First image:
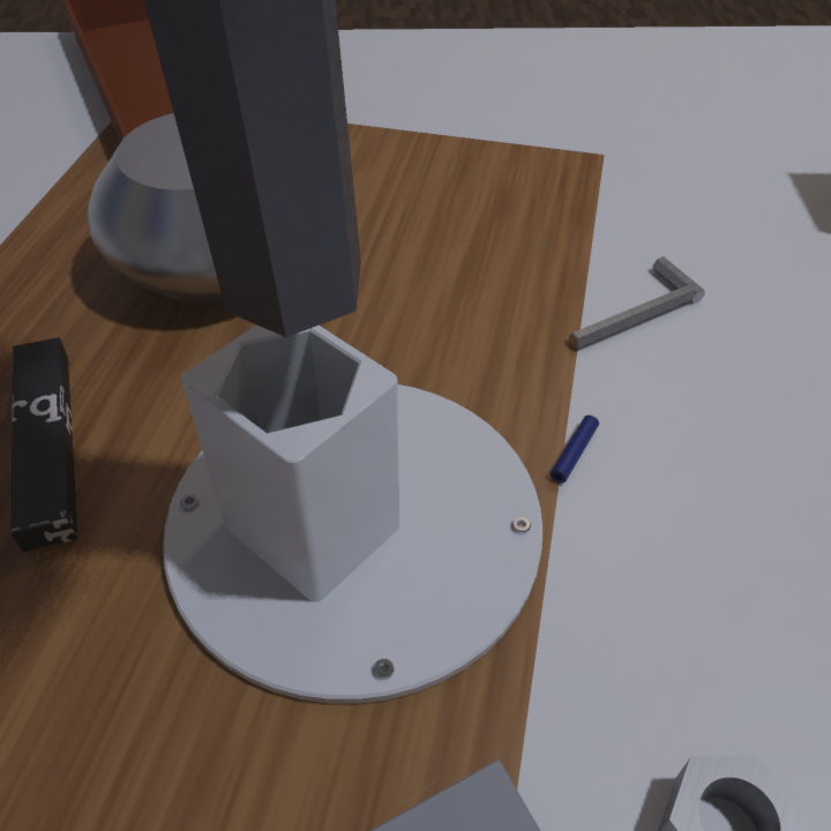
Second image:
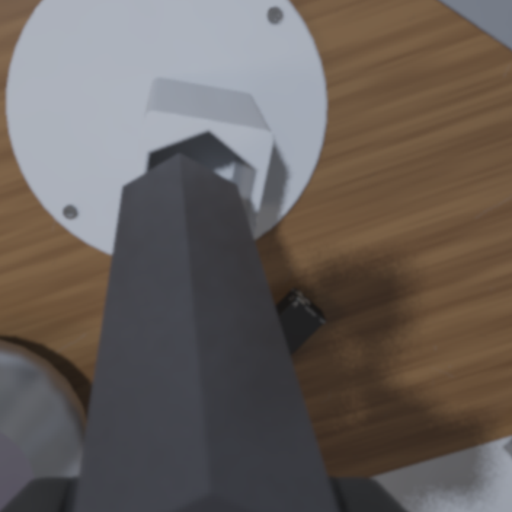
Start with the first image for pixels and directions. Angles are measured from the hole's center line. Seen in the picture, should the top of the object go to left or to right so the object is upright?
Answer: right

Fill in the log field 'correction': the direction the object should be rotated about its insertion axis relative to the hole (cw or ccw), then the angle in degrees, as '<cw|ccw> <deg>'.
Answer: cw 10

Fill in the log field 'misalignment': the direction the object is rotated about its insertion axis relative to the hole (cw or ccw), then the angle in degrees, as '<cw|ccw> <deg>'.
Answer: ccw 10

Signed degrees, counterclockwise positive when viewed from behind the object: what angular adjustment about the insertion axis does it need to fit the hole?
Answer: -10

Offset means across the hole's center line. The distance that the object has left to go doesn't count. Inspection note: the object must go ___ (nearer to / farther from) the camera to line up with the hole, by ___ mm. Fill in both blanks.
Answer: Nearer to, 3 mm

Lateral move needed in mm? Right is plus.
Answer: -5 mm

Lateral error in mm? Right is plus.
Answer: 5 mm

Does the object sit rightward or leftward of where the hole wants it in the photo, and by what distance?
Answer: Rightward, 5 mm
